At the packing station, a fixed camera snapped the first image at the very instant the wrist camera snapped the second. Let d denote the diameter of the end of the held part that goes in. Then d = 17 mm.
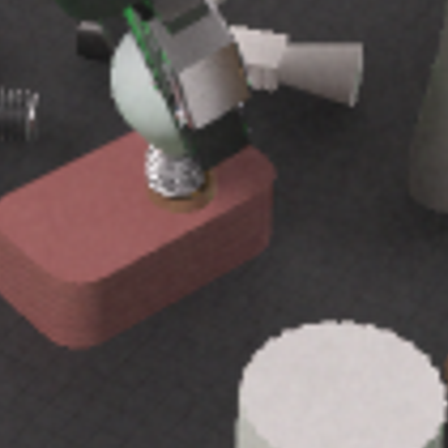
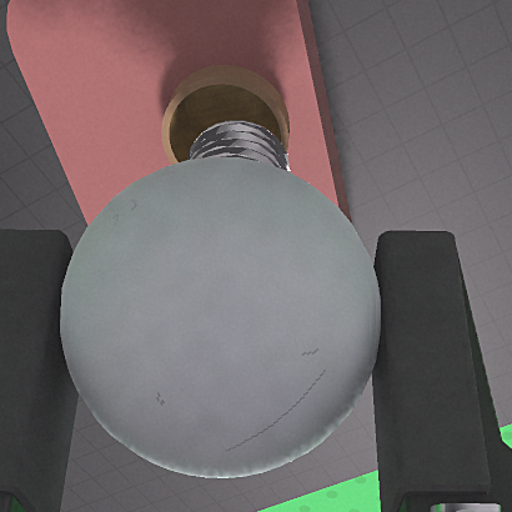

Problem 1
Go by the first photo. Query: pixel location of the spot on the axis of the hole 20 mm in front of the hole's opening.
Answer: (183, 126)

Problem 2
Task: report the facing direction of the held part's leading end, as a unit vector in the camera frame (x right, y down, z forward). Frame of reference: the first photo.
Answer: [-0.08, 0.77, 0.64]

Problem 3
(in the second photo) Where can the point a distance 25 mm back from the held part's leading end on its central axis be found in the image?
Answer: (229, 251)

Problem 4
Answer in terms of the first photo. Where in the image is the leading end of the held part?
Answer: (175, 178)

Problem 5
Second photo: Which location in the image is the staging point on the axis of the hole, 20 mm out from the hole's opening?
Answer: (211, 199)

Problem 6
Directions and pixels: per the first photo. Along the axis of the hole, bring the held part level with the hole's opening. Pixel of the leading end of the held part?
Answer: (174, 185)

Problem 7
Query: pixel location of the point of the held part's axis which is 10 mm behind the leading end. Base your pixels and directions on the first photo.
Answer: (176, 153)

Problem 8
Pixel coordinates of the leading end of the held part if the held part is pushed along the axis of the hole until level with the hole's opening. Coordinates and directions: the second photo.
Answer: (239, 157)

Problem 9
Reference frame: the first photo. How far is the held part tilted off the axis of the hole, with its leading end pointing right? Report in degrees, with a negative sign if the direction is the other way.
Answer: -0.1

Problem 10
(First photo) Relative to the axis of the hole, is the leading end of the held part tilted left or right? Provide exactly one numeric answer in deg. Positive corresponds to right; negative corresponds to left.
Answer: -0.1

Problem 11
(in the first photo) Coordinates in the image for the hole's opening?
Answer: (181, 177)

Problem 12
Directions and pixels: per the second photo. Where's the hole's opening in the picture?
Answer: (225, 138)

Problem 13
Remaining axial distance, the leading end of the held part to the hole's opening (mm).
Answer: 2.7 mm

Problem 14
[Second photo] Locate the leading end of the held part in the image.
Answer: (238, 165)

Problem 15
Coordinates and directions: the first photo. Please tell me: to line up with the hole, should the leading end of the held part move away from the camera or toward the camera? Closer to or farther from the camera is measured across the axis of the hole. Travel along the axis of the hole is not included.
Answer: Away

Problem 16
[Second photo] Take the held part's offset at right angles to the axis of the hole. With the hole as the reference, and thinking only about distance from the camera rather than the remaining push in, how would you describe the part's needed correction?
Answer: Closer to the camera

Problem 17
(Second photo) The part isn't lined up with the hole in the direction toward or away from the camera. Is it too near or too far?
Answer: Too far
